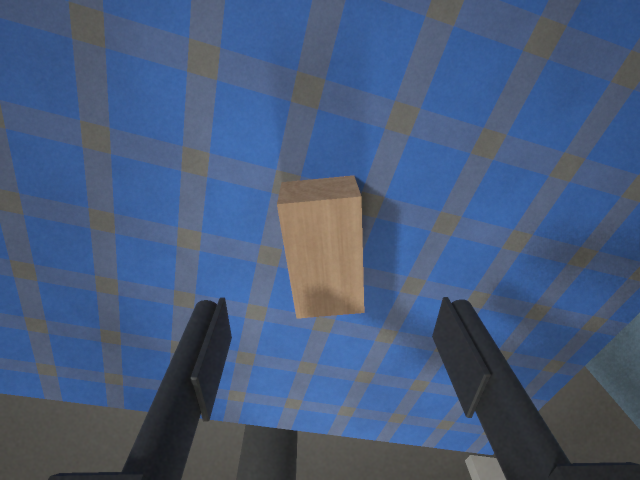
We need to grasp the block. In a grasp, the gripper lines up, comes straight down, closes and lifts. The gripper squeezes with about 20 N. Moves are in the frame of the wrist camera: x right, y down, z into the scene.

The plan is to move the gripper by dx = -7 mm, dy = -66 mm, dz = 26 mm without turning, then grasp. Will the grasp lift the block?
No
